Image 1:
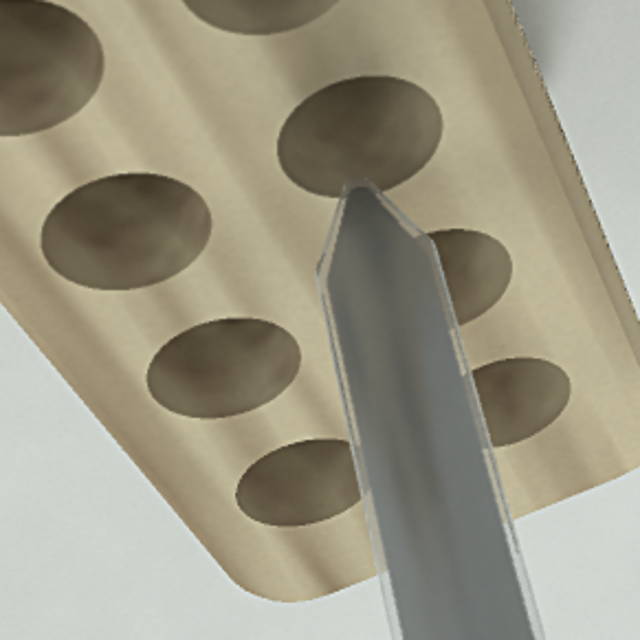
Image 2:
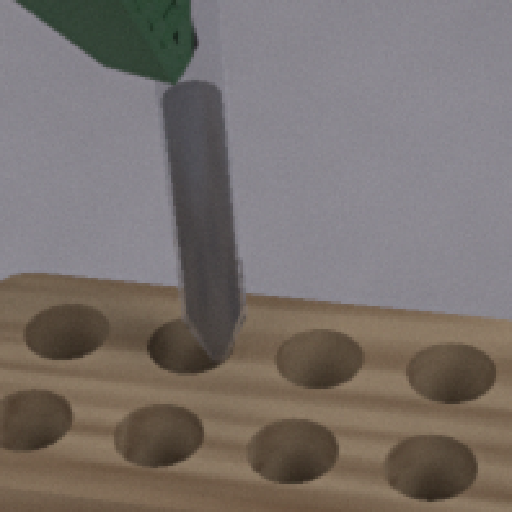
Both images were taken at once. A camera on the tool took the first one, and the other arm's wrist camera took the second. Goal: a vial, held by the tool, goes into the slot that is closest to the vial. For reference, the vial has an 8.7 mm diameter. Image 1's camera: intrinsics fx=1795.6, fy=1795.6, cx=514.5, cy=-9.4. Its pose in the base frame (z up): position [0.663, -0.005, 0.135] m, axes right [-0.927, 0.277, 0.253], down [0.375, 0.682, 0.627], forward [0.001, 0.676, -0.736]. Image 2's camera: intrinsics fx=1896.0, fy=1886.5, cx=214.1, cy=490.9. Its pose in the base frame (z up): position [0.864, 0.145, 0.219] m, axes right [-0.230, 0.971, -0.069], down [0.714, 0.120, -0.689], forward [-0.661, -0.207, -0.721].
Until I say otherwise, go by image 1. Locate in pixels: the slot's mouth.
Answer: [360, 138]
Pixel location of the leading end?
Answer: [357, 187]
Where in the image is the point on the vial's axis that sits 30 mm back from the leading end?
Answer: [443, 537]
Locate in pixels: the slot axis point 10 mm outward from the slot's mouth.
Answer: [388, 240]
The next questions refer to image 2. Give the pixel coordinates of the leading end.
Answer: [219, 356]
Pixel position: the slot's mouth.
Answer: [191, 344]
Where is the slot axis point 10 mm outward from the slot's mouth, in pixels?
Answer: [185, 289]
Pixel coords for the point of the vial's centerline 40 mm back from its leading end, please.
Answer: [193, 116]
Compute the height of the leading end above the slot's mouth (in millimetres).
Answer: 0.2 mm
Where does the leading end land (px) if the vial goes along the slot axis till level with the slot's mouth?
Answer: [219, 357]
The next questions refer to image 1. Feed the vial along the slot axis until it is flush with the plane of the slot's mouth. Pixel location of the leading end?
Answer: [357, 186]
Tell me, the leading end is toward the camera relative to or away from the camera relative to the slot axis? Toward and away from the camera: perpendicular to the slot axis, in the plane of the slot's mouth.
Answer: Away
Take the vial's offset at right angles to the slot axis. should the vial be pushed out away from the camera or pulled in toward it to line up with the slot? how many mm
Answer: pulled in toward the camera, 4.7 mm
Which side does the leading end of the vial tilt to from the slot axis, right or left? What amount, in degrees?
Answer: Right, 1 deg
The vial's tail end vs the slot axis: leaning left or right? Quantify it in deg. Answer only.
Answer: Left, 1 deg
